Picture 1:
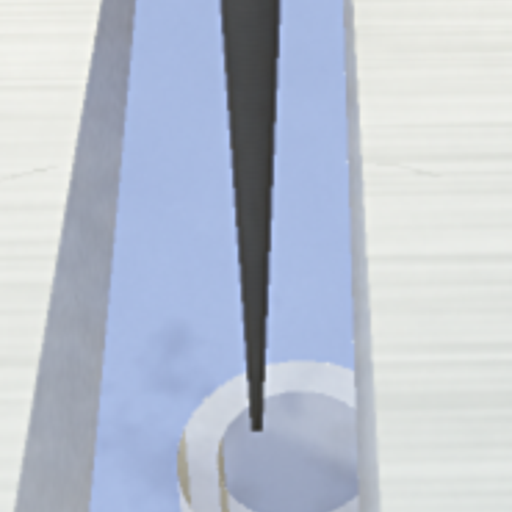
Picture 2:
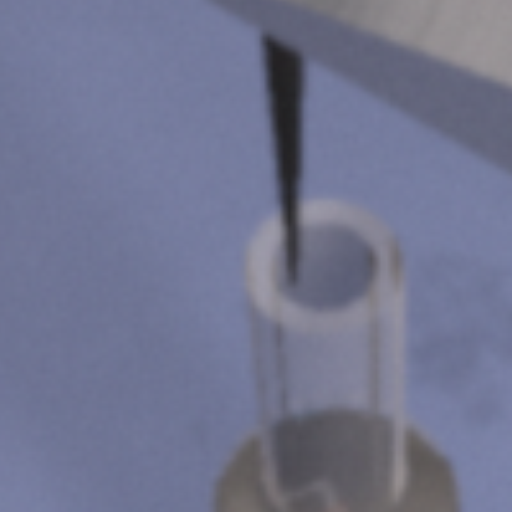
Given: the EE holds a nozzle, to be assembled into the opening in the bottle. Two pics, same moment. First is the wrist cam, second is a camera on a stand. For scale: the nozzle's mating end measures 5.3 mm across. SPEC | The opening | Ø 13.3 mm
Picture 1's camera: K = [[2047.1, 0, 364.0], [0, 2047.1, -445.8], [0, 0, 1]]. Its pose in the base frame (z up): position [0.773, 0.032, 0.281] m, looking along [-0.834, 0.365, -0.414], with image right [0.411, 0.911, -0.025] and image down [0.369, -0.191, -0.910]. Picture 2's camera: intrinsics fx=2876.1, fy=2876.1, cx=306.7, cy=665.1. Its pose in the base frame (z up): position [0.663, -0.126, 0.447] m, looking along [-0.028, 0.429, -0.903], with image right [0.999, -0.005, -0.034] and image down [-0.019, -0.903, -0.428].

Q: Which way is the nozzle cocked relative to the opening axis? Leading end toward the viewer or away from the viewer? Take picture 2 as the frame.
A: toward

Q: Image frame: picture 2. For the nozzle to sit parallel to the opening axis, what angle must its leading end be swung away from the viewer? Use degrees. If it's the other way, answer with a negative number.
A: 2
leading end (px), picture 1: [256, 427]
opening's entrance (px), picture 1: [296, 453]
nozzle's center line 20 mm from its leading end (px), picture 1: [254, 245]
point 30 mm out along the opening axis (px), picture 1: [281, 171]
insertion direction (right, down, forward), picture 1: [0.02, 0.91, 0.41]
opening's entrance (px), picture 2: [323, 266]
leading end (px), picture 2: [293, 280]
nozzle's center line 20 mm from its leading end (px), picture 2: [289, 183]
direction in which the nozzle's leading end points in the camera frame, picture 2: [0.02, 0.46, 0.89]
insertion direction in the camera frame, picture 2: [0.03, 0.43, 0.90]
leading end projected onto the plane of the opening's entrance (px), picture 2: [293, 280]
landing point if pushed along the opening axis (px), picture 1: [256, 428]
